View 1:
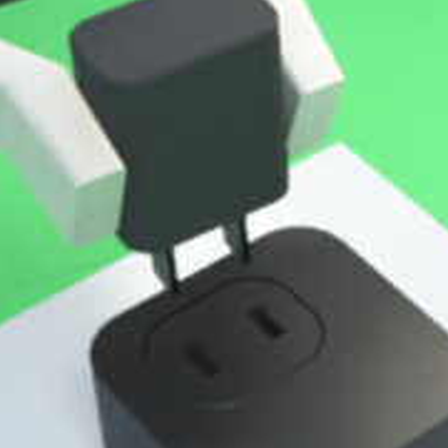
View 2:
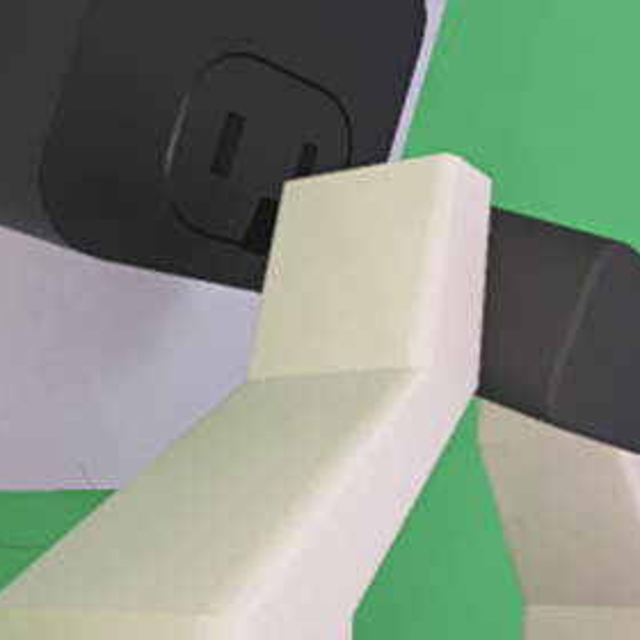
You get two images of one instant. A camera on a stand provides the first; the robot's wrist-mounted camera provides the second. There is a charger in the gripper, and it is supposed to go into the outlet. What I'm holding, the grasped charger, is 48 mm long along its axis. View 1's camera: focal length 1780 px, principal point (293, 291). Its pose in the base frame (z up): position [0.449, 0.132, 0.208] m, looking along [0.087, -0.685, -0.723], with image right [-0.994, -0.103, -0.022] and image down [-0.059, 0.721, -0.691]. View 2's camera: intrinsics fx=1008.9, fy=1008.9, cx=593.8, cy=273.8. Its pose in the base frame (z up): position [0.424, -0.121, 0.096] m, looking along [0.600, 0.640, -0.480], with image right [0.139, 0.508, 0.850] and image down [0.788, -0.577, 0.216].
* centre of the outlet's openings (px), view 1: (233, 340)
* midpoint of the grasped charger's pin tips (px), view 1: (202, 268)
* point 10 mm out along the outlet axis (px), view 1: (230, 297)
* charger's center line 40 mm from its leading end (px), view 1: (178, 67)
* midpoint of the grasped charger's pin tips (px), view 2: (290, 241)
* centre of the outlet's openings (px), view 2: (267, 159)
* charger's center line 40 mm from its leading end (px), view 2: (571, 336)
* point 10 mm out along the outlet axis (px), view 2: (325, 172)
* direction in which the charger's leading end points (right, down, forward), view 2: [-0.84, -0.25, 0.48]
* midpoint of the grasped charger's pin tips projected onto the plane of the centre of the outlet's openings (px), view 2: (241, 227)
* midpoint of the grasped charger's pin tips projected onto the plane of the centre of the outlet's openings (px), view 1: (205, 306)
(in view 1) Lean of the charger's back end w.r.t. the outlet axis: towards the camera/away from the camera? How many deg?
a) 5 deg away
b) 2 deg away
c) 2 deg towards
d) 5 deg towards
b
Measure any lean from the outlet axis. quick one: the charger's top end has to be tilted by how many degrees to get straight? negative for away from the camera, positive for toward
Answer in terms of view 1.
+2°
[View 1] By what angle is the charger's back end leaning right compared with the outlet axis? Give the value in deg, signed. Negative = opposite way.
-1
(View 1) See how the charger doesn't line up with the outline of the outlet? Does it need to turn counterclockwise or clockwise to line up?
counterclockwise
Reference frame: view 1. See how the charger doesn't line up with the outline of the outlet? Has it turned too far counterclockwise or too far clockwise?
clockwise
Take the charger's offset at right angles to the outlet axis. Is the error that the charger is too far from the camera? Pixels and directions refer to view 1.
Yes
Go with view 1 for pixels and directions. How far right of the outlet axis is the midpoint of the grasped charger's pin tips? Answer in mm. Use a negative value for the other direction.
-4.1
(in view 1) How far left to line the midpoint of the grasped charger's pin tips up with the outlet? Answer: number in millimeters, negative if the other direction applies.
-4.1
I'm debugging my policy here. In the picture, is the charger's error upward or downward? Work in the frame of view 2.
Downward
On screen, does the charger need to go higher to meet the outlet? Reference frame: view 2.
Yes
